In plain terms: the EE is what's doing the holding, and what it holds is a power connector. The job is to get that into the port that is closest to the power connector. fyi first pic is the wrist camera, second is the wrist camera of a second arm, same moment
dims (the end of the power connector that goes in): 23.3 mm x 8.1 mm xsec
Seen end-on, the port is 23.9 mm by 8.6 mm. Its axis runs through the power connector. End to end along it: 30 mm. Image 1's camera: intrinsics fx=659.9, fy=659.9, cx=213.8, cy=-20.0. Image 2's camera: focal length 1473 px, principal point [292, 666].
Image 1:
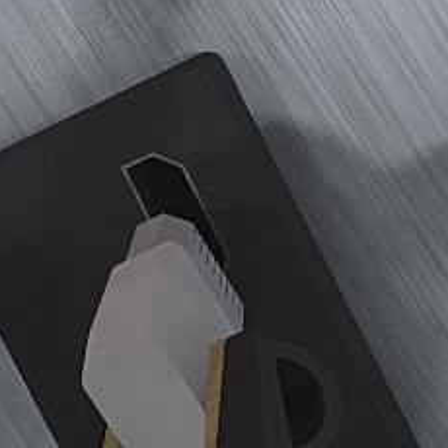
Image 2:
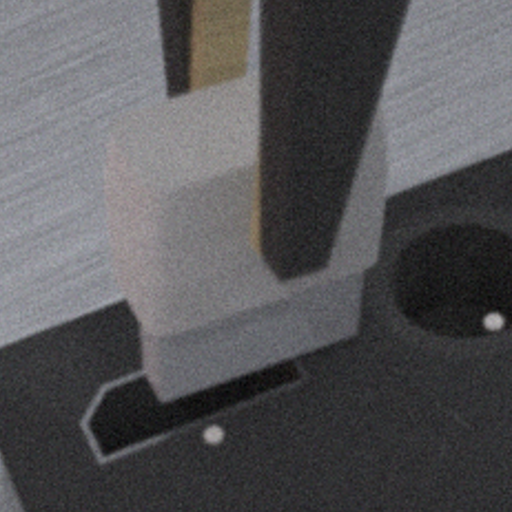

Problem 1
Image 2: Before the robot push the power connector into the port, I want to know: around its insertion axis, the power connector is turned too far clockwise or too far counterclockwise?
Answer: Too far counterclockwise

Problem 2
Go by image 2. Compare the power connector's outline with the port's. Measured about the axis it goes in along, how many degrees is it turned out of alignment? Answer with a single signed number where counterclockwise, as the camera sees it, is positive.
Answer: +2.3 degrees

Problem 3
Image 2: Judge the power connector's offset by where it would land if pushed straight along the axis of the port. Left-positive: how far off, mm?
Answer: -6.9 mm

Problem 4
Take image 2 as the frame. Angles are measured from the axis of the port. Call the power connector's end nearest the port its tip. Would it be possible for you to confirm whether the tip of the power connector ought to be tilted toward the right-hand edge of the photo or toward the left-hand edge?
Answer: It ought to be tilted toward the right-hand edge.

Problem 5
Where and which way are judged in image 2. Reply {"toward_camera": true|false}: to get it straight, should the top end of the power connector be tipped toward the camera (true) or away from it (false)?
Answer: {"toward_camera": true}

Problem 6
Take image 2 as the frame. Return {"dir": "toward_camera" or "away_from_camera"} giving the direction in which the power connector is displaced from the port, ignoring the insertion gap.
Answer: {"dir": "away_from_camera"}

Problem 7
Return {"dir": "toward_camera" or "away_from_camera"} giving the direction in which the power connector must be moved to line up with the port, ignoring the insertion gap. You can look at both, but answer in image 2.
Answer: {"dir": "toward_camera"}
